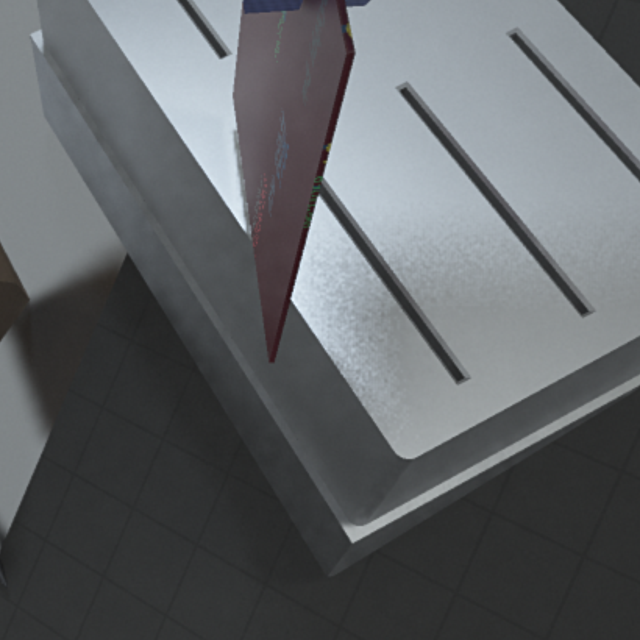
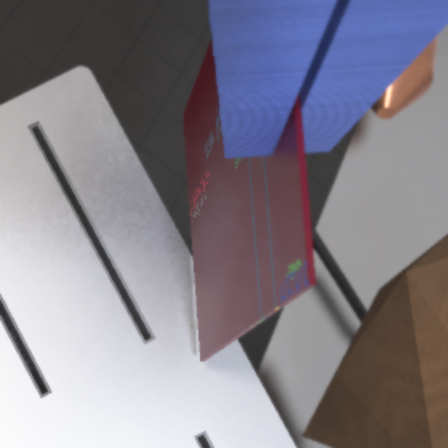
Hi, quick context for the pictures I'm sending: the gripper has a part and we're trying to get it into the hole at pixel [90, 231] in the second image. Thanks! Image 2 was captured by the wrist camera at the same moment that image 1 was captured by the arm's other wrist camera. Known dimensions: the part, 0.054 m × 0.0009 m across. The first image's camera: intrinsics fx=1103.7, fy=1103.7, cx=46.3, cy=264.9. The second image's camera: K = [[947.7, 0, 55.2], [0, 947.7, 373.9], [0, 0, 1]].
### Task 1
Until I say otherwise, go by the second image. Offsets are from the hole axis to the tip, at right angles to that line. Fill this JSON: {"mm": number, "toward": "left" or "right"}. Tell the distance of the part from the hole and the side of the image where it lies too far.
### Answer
{"mm": 22, "toward": "right"}

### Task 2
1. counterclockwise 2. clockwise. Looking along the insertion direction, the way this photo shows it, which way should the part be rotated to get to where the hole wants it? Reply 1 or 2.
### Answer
1

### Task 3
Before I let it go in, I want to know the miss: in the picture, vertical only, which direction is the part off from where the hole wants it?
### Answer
Down
